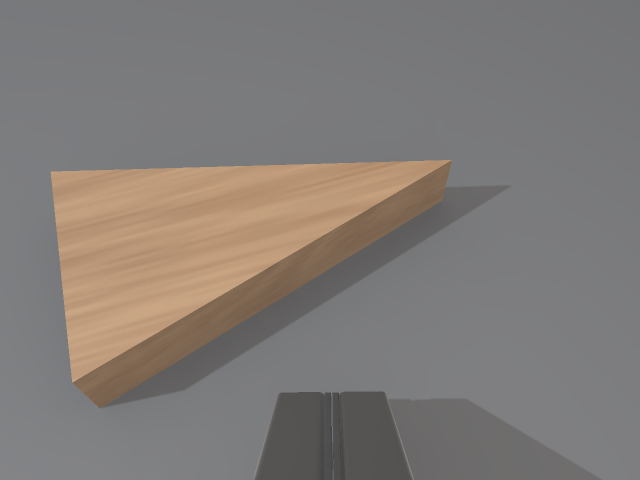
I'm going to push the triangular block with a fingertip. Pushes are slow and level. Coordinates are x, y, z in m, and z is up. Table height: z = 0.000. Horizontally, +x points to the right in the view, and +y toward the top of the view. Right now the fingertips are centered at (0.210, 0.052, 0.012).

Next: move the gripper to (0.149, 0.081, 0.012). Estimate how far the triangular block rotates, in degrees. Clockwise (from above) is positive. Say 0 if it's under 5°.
34

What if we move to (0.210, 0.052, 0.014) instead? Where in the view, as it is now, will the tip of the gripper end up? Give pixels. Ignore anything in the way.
(332, 423)
